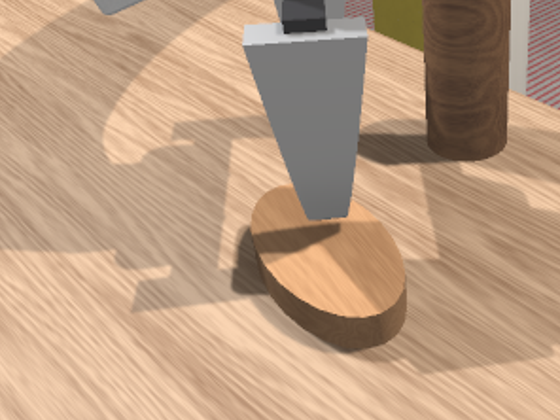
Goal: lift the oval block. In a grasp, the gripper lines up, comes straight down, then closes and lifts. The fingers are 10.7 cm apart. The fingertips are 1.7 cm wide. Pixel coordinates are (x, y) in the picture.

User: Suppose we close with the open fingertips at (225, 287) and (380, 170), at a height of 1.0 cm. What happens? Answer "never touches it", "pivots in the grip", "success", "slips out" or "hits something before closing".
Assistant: success
